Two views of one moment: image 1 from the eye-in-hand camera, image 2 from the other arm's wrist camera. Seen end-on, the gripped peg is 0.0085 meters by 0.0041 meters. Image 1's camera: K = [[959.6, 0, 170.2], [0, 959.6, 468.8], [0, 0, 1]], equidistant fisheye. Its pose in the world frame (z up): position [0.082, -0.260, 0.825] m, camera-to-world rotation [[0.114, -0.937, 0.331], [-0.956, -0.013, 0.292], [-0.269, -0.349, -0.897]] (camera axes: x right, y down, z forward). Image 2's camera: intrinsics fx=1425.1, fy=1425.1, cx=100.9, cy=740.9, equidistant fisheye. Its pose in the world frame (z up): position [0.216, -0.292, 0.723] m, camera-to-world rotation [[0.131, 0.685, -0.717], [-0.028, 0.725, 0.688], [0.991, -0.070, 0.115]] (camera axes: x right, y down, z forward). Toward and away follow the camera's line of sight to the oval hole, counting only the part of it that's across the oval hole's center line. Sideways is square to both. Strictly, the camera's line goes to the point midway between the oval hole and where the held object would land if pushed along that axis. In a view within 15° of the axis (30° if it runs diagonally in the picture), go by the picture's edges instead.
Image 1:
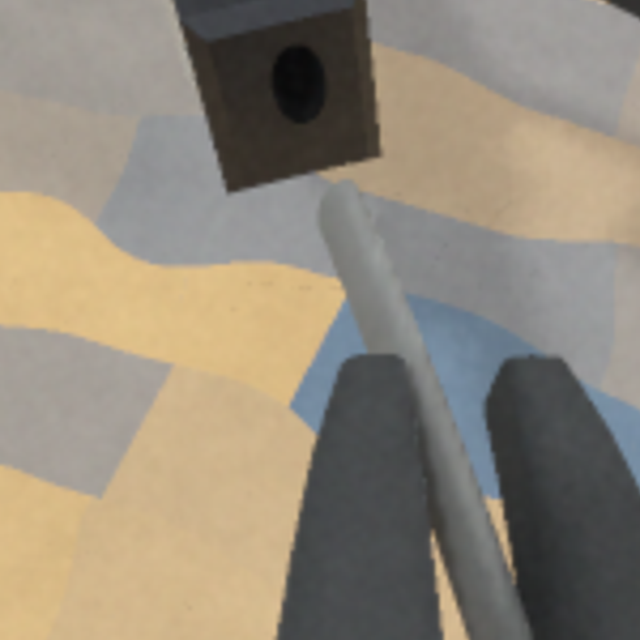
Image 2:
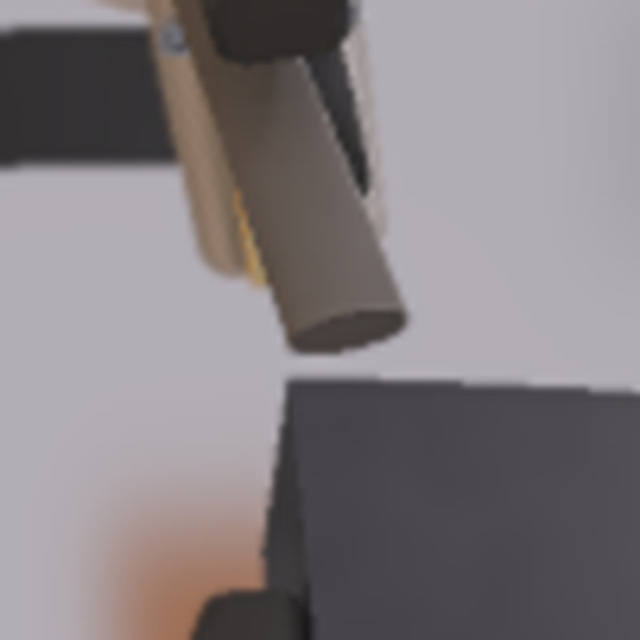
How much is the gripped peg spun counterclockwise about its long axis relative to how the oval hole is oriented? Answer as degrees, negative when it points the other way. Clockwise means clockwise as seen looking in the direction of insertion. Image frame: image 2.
-11

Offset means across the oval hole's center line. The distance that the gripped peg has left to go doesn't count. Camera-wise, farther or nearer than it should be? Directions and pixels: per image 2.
Nearer

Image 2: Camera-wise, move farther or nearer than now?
Farther

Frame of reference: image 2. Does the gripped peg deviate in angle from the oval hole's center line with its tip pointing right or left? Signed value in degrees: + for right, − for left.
+8

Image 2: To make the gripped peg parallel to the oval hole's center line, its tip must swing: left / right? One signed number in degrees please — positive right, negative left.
-8

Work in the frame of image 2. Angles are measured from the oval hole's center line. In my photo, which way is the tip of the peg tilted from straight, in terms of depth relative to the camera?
Away from the camera

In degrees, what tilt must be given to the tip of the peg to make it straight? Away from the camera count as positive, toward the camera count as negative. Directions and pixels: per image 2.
-6°

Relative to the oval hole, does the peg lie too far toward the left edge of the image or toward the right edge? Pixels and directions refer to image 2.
It lies too far toward the left edge.

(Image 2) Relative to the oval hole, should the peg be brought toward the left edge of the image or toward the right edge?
It should be brought toward the right edge.
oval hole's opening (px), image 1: [299, 85]
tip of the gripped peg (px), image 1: [338, 207]
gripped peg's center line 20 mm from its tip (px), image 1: [412, 393]
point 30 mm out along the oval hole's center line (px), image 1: [392, 329]
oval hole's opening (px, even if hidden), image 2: [483, 446]
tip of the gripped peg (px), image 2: [349, 332]
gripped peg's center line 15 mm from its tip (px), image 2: [294, 183]
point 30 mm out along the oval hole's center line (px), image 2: [416, 156]
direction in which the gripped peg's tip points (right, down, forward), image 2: [0.16, 0.89, -0.43]
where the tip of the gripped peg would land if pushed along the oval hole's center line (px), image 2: [365, 438]
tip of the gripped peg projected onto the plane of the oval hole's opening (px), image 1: [313, 143]

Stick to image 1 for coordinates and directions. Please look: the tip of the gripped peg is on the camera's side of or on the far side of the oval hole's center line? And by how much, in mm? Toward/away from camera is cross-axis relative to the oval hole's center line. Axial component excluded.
8 mm to the far side

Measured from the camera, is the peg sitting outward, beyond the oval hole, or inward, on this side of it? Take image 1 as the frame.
Outward
